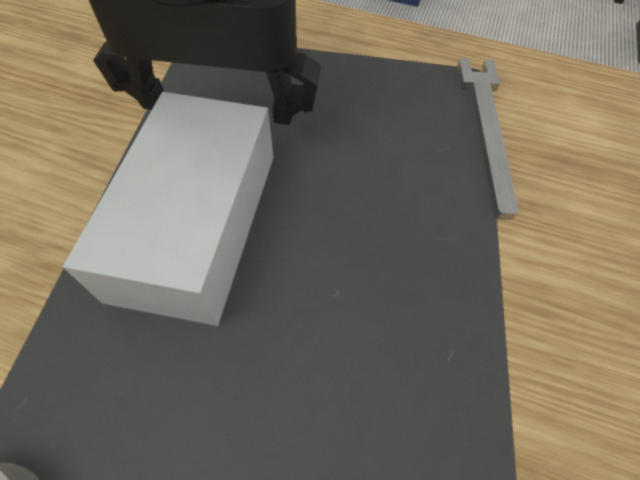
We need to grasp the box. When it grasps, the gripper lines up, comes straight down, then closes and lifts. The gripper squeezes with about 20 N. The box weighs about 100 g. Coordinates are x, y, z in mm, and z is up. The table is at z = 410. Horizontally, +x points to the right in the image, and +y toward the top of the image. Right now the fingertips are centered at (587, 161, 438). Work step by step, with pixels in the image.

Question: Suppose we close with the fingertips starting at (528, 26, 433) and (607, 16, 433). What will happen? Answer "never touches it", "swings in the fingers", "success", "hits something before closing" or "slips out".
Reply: Open fingertips: (77, 291) and (225, 310)
Their height above the table: 23 mm
Way in: clear.
The fingers overlap it by 23 mm from their tips.
Width at the pads: 69 mm
Once gripped, the pads press on it head-on.
Weight: about 100 g
Center of mass: (188, 201), 64 mm horizontally from the middle of where it's gripped
The pads can hold that.
Answer: success
